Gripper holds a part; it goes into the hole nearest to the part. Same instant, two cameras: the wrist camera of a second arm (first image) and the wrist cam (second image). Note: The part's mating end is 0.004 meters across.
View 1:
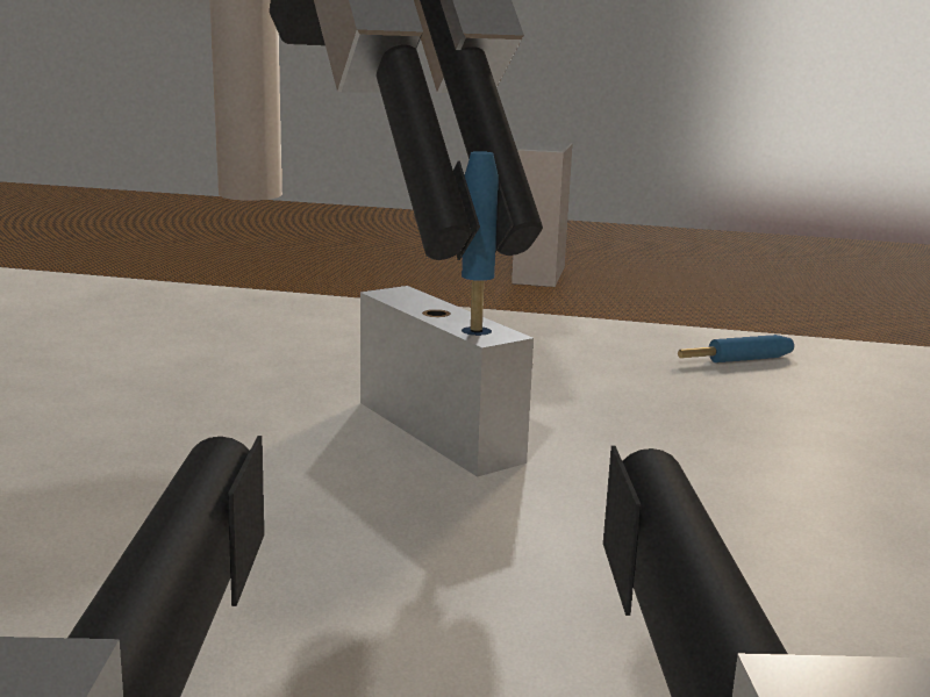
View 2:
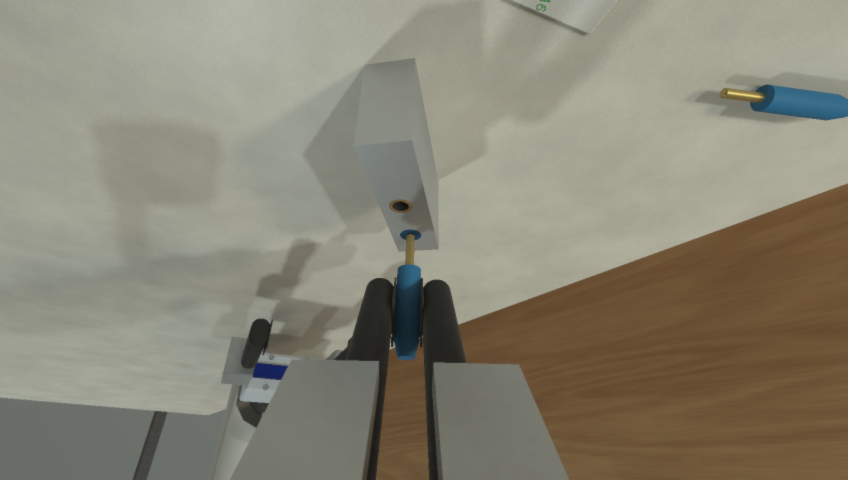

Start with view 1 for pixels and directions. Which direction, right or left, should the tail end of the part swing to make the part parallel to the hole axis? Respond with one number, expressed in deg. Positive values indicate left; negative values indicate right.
0
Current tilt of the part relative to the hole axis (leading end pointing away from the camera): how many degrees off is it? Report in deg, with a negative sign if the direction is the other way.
0
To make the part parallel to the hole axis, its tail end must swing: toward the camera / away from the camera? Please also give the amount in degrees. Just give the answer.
0°
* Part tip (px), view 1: (476, 330)
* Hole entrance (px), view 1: (476, 330)
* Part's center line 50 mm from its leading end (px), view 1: (481, 176)
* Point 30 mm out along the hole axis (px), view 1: (479, 240)
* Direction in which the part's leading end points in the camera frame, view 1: [-0.03, 0.95, 0.31]
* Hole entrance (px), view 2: (410, 235)
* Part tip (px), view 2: (410, 235)
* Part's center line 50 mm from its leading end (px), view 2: (406, 340)
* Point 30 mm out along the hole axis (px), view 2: (408, 294)
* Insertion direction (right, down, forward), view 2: [0.02, -0.86, 0.51]
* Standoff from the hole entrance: 0.2 mm
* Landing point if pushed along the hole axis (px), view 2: (410, 235)
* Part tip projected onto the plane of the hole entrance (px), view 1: (476, 330)
